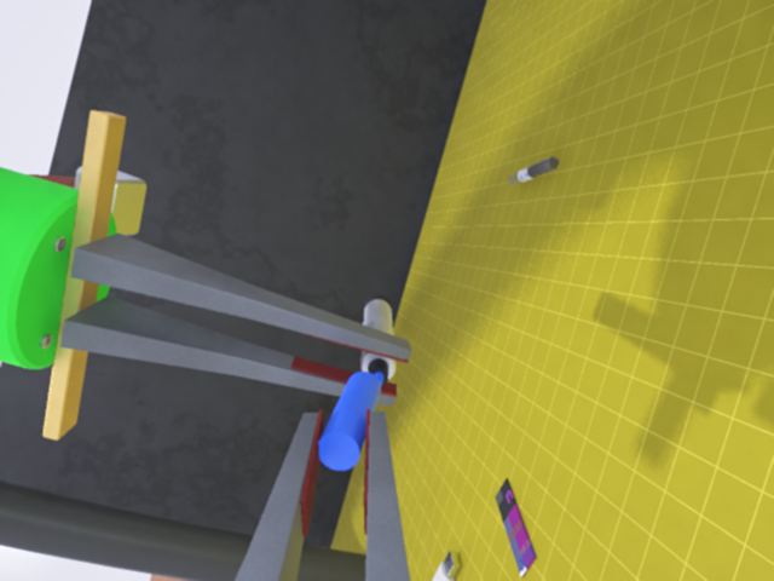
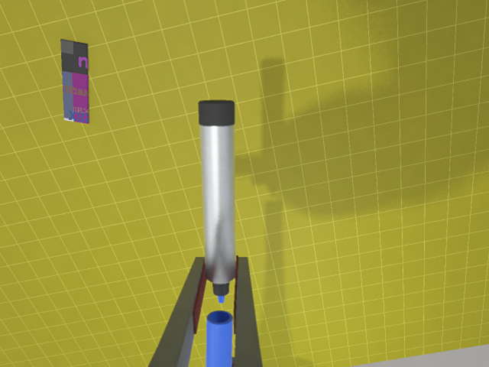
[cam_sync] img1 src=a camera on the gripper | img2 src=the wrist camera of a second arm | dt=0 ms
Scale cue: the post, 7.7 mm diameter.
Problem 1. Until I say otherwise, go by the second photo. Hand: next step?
Swing the held object's tail end 2.4° right and 8.5° away from the camera, pivoting on its leading end. Shift the held object 0.9 mm right and 4.7 mm away from the camera. Then guide it straight on.
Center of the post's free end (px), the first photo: (378, 383)
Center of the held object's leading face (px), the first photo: (364, 386)
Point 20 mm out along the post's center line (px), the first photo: (378, 413)
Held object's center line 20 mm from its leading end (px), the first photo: (352, 416)
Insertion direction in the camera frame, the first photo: [-0.02, -0.28, 0.96]
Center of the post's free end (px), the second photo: (221, 301)
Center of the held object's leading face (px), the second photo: (219, 316)
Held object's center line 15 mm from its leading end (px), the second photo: (219, 348)
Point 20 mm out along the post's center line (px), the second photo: (222, 338)
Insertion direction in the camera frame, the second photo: [0.00, -0.95, -0.30]
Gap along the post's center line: 4.1 mm
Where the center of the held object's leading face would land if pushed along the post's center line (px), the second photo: (219, 308)
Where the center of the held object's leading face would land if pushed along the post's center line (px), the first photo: (364, 381)
